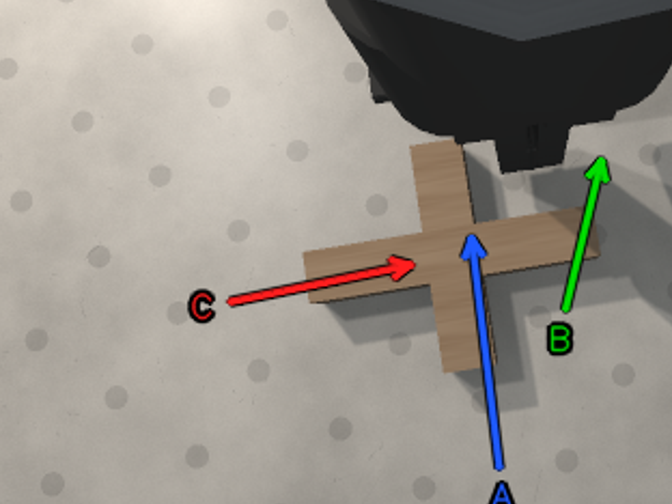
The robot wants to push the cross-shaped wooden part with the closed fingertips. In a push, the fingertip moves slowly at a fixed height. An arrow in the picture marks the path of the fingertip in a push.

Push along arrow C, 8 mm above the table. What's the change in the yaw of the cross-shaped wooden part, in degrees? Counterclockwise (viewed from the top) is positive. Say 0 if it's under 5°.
0
